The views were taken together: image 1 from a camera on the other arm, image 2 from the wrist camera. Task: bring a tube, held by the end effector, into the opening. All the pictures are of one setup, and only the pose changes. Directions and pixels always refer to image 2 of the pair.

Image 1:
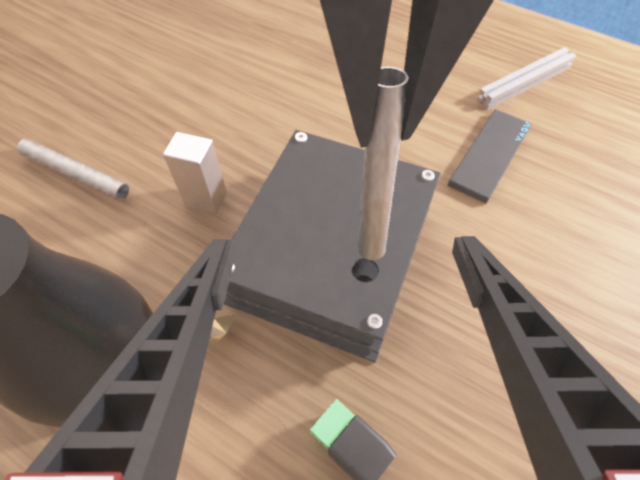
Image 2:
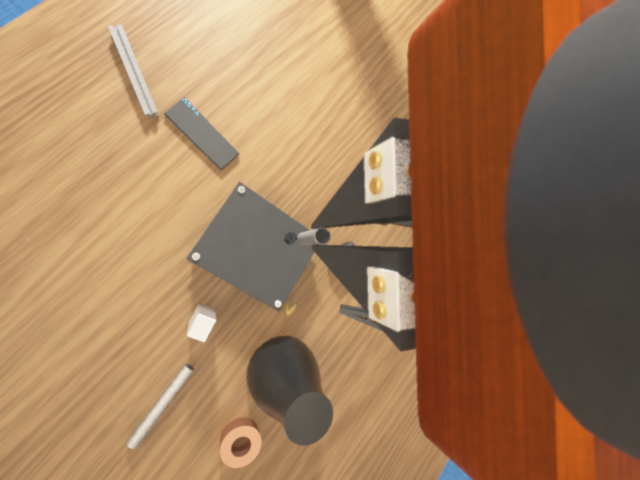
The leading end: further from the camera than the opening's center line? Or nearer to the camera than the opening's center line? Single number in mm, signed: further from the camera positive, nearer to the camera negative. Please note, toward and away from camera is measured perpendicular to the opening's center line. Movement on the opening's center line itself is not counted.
3.9

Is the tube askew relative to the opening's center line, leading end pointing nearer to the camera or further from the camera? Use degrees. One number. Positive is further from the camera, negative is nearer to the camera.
10

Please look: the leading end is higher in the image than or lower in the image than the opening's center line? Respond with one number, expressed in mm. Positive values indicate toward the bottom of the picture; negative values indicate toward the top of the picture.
0.3
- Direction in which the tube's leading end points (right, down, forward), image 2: [-0.19, 0.03, 0.98]

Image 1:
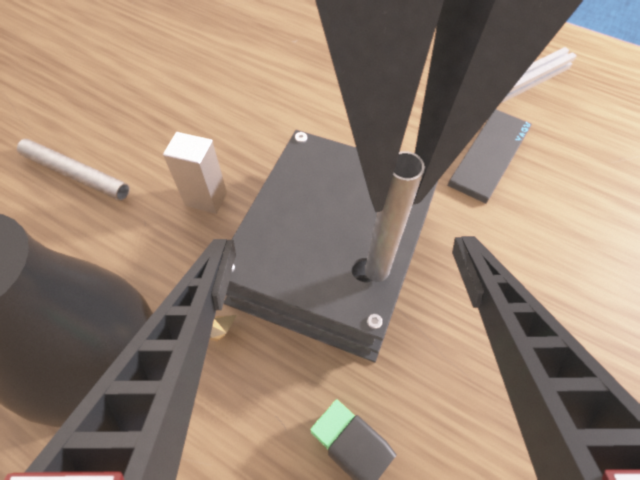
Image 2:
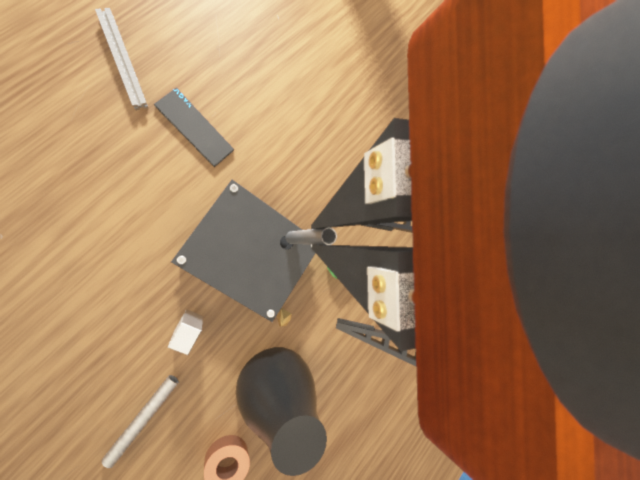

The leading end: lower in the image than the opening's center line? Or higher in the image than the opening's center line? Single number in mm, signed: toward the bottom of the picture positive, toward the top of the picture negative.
-4.1

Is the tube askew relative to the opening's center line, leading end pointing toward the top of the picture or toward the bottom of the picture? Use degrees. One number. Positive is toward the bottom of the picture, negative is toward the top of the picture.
0

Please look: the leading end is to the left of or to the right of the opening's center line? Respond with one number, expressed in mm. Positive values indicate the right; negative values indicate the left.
3.2
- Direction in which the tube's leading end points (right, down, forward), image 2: [-0.37, 0.02, 0.93]

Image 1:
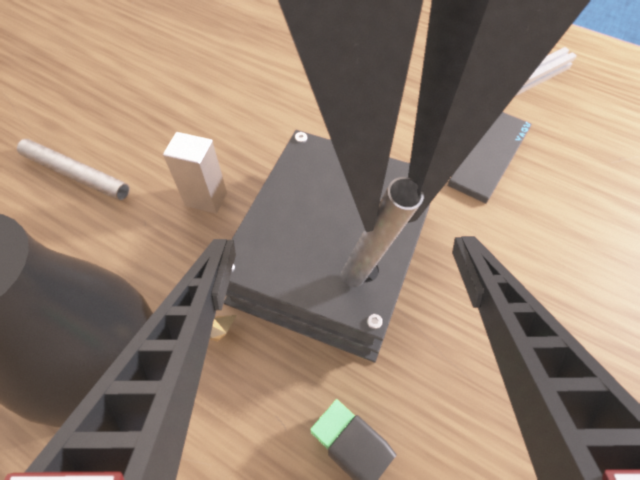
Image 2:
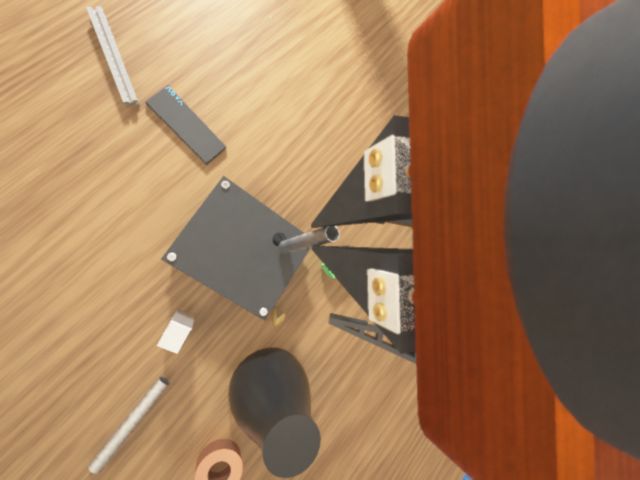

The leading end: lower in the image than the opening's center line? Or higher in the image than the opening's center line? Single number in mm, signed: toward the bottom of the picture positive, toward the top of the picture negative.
6.4

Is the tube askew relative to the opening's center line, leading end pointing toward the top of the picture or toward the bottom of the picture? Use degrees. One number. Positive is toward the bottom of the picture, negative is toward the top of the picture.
7

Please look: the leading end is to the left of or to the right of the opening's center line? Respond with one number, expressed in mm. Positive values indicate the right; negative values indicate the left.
3.4
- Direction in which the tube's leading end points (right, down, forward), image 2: [-0.48, 0.15, 0.87]

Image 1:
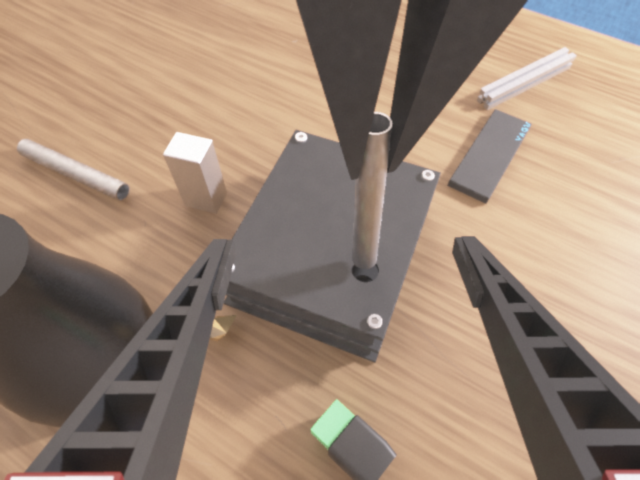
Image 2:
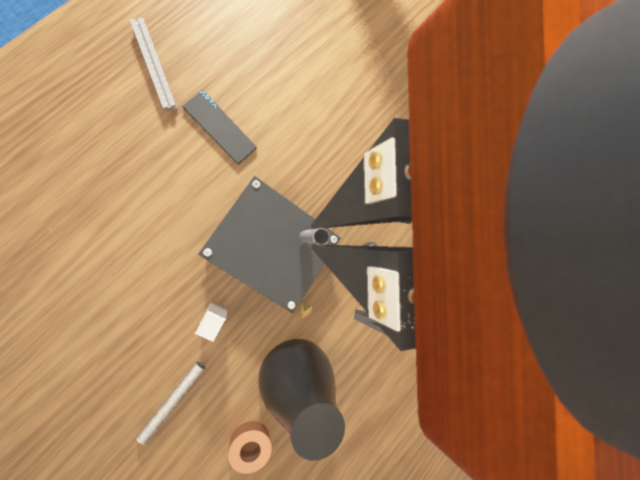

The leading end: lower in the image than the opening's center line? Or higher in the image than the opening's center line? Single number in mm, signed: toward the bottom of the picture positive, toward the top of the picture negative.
0.1

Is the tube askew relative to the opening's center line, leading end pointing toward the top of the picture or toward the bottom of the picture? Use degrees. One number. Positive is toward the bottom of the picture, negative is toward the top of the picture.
0

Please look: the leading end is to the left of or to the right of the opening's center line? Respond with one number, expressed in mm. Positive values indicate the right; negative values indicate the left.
-2.5
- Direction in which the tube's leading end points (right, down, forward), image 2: [-0.15, 0.00, 0.99]

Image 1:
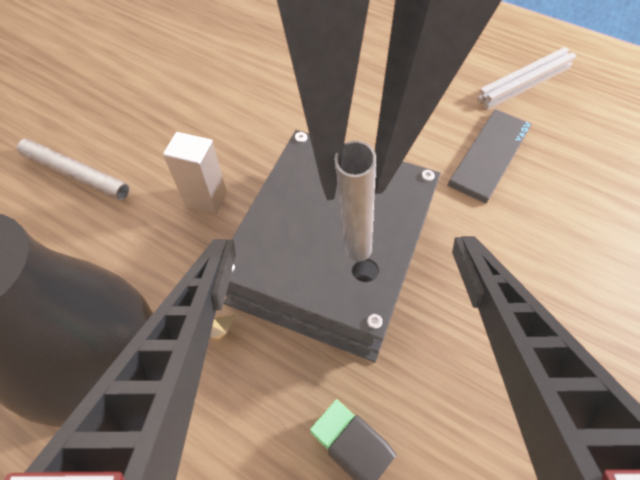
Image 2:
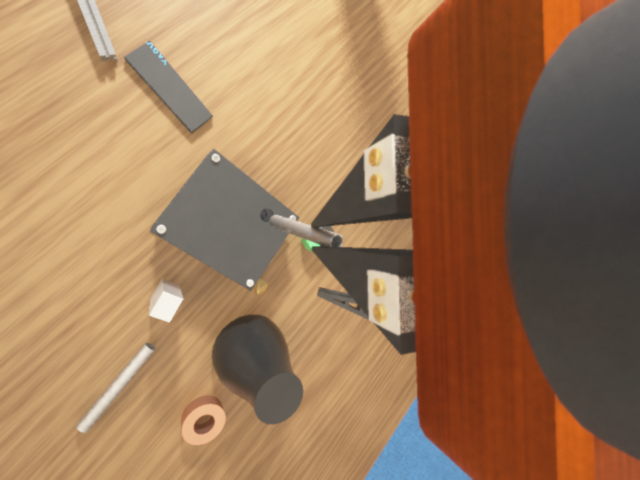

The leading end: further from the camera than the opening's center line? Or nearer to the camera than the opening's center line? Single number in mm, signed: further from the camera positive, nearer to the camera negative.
0.5

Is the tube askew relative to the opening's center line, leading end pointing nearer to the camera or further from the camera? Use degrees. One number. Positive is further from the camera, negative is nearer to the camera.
-11

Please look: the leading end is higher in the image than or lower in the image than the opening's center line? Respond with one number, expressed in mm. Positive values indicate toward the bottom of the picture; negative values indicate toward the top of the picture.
4.2
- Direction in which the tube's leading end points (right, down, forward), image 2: [-0.61, -0.21, 0.76]
